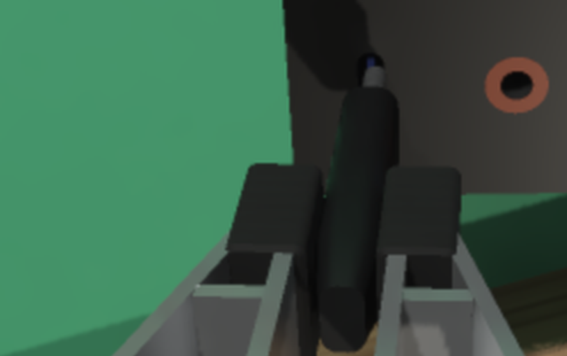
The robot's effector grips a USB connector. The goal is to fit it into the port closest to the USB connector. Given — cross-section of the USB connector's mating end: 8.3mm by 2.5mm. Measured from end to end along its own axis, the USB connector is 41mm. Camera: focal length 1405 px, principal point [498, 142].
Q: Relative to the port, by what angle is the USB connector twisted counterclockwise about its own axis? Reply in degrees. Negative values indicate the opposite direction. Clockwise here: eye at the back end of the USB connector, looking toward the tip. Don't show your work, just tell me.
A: 0

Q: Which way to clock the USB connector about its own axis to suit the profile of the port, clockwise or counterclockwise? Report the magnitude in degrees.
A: 0°

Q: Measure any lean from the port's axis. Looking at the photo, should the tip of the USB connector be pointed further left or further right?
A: It should be pointed further left.

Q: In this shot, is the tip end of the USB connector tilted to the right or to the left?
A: It's tilted to the right.

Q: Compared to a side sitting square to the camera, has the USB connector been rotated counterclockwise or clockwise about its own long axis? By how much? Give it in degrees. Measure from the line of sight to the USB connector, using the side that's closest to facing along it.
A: 9° counterclockwise

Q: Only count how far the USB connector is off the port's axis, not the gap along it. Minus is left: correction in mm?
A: -0.6 mm

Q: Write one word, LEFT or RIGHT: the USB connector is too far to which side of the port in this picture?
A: RIGHT

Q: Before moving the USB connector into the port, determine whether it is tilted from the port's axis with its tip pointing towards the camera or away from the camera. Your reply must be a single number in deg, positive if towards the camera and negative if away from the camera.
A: 0

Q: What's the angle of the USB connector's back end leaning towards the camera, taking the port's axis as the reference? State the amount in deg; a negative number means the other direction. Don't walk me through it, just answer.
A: 0

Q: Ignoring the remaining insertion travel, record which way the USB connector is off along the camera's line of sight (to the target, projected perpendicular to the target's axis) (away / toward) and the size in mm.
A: Away, 0.7 mm

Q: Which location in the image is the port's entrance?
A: [371, 87]

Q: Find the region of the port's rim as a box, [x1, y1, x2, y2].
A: [357, 53, 385, 120]

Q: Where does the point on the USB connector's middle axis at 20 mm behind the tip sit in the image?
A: [361, 193]

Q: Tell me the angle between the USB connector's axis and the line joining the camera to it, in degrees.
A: 30

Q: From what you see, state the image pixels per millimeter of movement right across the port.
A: 8.7

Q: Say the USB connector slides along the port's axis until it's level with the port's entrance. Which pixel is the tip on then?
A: [376, 92]
